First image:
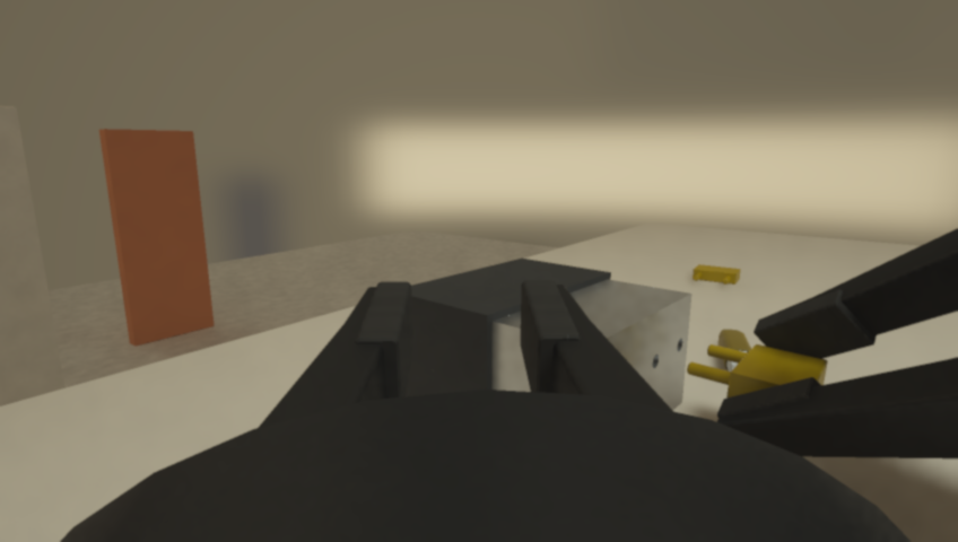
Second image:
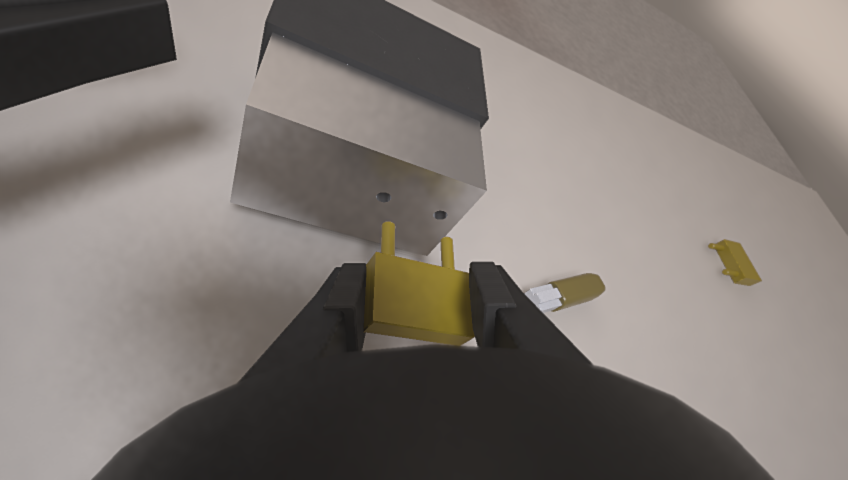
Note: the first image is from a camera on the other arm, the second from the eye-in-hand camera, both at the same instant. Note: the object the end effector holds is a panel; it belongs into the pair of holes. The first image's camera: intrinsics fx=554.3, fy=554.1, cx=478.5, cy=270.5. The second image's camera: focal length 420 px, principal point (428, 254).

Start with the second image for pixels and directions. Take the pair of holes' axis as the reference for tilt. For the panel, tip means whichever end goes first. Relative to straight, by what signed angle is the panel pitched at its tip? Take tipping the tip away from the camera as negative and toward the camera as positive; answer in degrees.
+2°
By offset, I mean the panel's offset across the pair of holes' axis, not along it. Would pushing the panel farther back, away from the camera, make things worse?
Yes
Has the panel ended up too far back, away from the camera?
Yes
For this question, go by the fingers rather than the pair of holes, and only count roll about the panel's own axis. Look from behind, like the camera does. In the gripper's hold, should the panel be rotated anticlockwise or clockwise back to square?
It should be rotated anticlockwise by 26 degrees.
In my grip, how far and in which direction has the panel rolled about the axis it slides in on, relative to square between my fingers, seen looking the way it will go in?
26° clockwise
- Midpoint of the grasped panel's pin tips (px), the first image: (698, 358)
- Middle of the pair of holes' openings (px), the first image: (668, 352)
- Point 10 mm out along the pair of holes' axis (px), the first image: (694, 359)
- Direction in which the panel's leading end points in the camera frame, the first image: [-0.78, -0.16, 0.60]
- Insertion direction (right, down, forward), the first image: [-0.76, -0.14, 0.64]
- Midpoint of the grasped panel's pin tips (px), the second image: (418, 231)
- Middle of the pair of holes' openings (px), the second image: (412, 206)
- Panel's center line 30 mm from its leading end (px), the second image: (419, 310)
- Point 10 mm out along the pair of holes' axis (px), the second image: (412, 228)
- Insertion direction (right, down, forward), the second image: [0.00, -0.84, 0.55]
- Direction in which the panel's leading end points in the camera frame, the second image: [-0.03, -0.86, 0.51]
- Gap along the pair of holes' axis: 11 mm
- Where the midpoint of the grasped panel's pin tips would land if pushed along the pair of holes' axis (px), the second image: (418, 208)
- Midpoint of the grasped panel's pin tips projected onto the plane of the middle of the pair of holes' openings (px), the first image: (670, 351)
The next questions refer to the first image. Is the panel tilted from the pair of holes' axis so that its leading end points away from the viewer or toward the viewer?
Toward
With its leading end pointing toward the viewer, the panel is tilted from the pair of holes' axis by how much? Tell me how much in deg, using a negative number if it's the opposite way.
3
